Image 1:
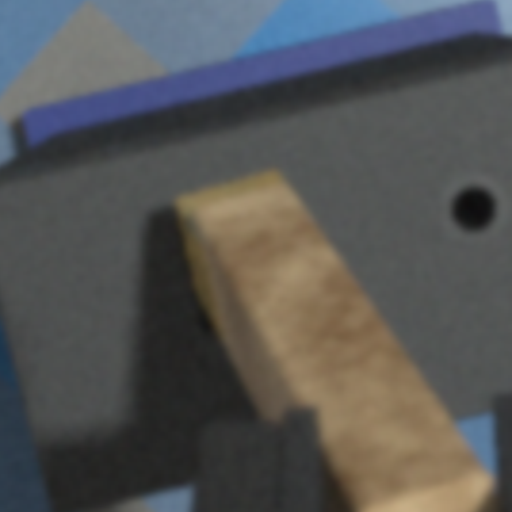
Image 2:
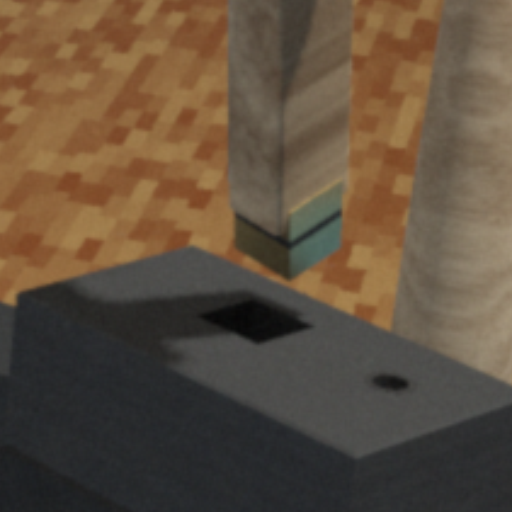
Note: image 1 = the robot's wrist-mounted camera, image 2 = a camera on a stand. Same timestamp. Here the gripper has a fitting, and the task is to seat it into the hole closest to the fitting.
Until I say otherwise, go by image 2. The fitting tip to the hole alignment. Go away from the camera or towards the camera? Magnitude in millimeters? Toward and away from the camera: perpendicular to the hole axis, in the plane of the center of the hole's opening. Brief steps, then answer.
Tip at (287, 249), hole at (255, 321)
Gap along the axis ≈ 9.3 mm
Pushed straight in, it lands at (280, 315)
Its miss has a component of 9.0 px away from the camera
Scale that way ≈ 2.85 px/mm
Offset = 9.0 / 2.85 = 3.2 mm
Final answer: towards, 3.2 mm
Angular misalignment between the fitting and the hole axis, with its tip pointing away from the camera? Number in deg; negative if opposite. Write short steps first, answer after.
If it were straight, the fitting would be seen about 70° from end-on
It's seen about 50° from end-on
Its back end leans 70 - 50 = 20° towards the camera, so its tip points away from the camera
Final answer: 20
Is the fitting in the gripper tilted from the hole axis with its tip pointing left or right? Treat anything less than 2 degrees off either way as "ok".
right
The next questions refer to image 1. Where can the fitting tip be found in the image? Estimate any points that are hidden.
(236, 229)
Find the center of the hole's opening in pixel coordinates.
(245, 264)
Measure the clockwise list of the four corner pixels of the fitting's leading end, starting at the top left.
(177, 198), (273, 170), (293, 260), (199, 288)
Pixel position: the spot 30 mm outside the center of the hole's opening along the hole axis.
(240, 307)
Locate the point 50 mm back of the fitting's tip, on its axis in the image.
(381, 476)
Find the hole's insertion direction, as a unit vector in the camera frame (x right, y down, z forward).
[-0.03, -0.06, 1.00]
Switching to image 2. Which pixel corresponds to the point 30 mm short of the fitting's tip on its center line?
(290, 63)
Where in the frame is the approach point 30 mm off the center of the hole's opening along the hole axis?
(279, 103)
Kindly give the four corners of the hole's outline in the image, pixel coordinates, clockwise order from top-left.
(195, 315), (253, 298), (315, 326), (257, 344)
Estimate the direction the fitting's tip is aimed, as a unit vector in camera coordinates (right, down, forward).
[0.07, 0.81, 0.58]
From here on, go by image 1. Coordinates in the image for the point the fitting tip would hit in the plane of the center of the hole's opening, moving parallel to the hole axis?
(237, 219)
